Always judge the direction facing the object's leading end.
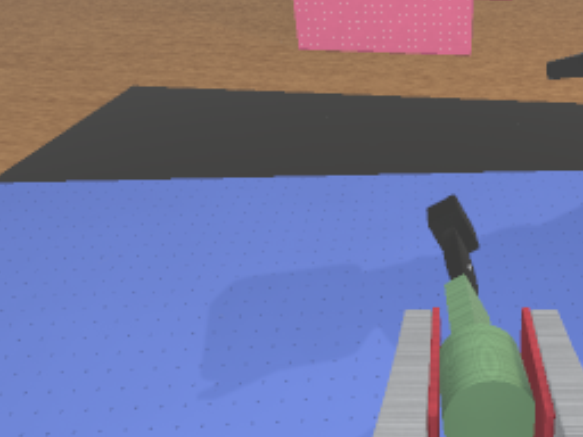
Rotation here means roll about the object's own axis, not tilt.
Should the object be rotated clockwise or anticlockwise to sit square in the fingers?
anticlockwise
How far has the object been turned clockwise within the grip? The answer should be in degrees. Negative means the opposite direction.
+28
